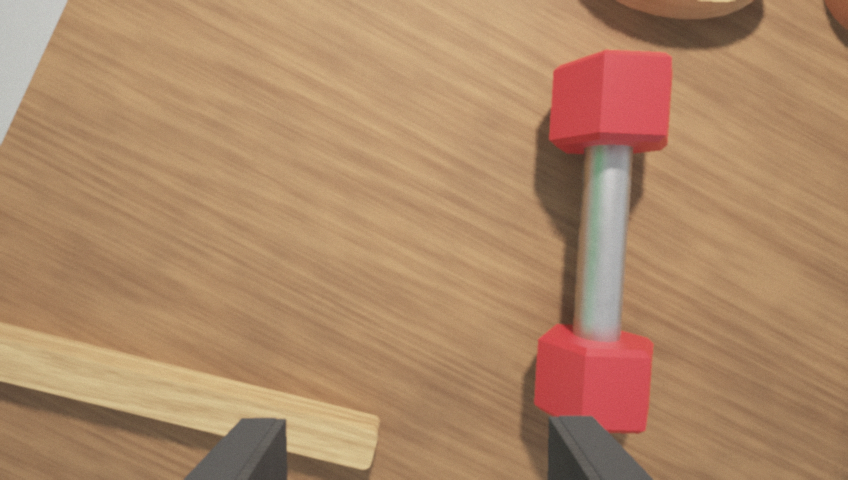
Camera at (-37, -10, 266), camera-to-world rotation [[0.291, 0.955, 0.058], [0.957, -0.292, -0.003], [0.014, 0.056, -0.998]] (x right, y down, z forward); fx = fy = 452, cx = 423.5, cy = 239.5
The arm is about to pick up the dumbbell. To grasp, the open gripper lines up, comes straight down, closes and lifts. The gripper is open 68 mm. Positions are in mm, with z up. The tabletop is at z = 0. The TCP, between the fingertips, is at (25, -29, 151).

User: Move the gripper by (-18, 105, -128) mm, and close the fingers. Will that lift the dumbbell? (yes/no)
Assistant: yes

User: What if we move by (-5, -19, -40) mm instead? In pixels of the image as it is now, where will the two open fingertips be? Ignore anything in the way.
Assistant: (265, 402) and (460, 401)

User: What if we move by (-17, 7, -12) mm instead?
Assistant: (303, 377) and (542, 376)

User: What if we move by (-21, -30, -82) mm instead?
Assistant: (260, 335) and (415, 335)

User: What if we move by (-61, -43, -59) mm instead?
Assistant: (176, 263) and (354, 263)

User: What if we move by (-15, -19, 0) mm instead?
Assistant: (197, 428) and (459, 426)

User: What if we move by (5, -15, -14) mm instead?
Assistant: (257, 465) and (489, 463)
